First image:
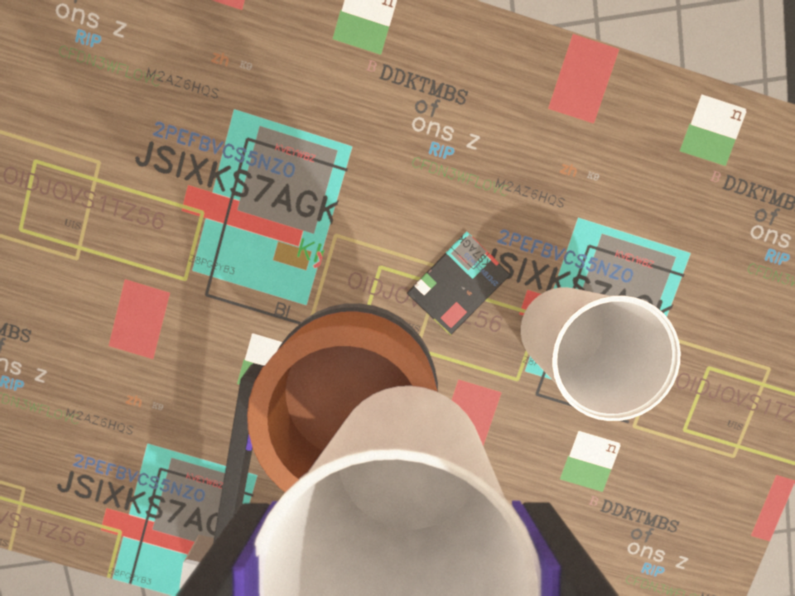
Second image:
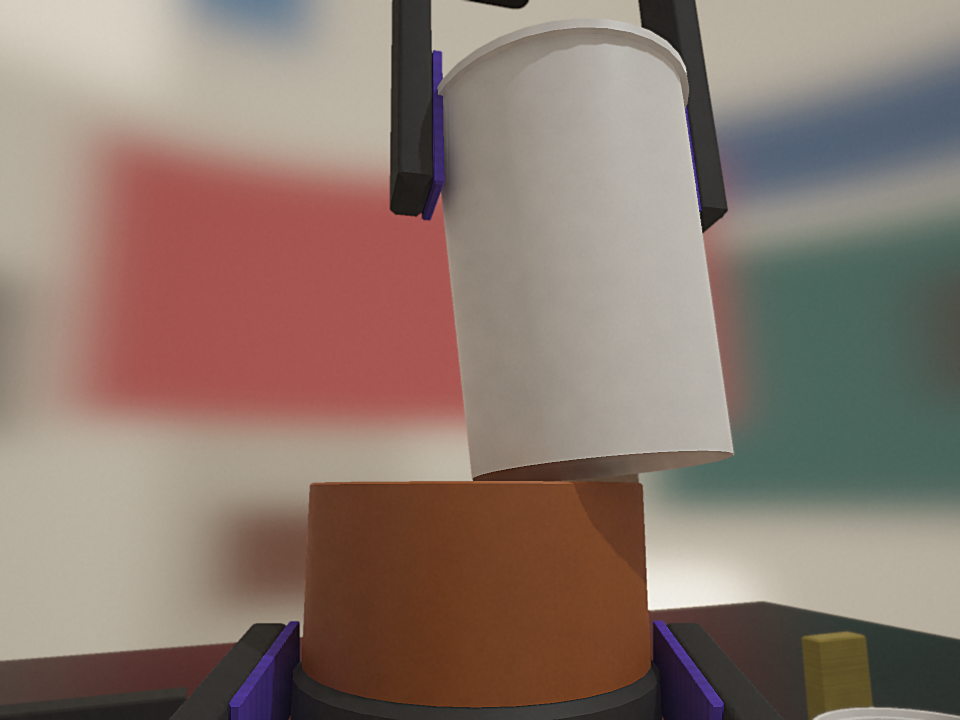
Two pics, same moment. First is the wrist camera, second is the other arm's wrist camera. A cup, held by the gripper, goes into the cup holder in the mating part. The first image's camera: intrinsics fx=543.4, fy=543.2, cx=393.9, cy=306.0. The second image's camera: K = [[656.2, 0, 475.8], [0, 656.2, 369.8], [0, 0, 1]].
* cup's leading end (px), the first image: (408, 459)
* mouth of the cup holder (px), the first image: (344, 421)
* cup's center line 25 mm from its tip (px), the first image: (405, 487)
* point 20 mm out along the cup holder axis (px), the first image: (338, 444)
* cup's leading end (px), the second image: (598, 469)
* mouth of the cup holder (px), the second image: (476, 483)
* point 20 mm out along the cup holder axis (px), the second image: (476, 388)
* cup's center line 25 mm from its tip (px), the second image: (583, 348)
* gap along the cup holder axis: 2.7 mm
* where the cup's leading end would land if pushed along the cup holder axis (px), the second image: (599, 483)
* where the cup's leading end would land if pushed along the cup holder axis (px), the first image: (408, 455)
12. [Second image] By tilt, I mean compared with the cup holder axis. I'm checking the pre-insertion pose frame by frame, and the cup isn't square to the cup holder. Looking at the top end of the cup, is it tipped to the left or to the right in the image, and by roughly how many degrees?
To the left, about 5°
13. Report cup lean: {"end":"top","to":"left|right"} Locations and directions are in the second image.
{"end":"top","to":"left"}
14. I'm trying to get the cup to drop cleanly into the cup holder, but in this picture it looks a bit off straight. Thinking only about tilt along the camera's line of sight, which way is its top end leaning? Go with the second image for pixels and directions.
Away from the camera
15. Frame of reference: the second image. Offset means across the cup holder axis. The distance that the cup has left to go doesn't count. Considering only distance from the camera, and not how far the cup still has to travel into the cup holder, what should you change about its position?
Move it farther from the camera
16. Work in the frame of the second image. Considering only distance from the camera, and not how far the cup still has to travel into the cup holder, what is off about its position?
It is too close to the camera
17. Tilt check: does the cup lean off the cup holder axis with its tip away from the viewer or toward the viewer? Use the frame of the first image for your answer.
away
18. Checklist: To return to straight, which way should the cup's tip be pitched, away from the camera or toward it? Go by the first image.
The tip should be pitched 4° toward the camera.
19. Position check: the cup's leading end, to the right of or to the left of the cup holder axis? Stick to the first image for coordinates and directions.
right
